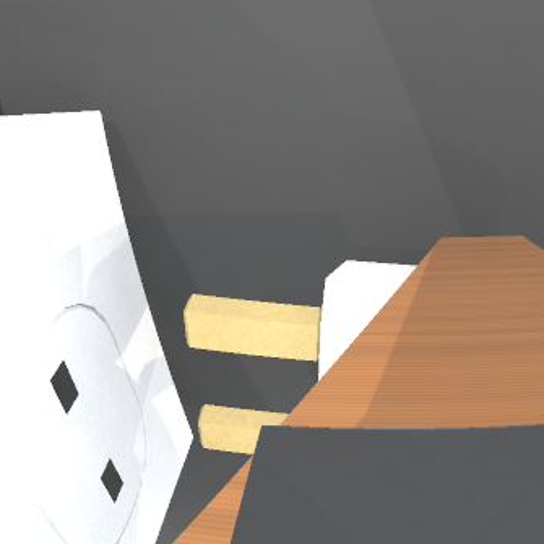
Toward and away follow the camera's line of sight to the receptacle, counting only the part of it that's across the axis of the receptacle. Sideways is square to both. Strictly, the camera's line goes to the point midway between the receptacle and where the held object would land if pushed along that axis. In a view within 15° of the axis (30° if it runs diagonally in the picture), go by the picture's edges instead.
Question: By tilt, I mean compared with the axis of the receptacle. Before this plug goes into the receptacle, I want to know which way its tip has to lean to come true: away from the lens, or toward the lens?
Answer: Away from the lens
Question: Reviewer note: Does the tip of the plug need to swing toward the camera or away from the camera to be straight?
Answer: The tip needs to swing 9° away from the camera.
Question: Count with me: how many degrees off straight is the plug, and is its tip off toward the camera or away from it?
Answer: 9 degrees, toward the camera.
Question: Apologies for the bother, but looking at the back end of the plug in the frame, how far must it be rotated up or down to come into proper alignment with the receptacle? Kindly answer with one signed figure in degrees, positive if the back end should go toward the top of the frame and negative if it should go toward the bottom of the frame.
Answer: +3°
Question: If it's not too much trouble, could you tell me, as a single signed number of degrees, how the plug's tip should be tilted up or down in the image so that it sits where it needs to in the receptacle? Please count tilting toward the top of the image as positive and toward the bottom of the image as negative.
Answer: -3°
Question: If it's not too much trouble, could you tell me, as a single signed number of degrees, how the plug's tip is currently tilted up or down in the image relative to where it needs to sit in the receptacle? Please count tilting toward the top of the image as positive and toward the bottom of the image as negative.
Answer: +3°
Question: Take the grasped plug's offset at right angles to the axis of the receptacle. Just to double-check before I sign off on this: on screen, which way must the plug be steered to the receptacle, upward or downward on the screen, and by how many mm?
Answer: Downward, 11.4 mm
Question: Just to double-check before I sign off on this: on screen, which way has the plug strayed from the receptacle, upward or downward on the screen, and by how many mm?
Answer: Upward, 11.4 mm
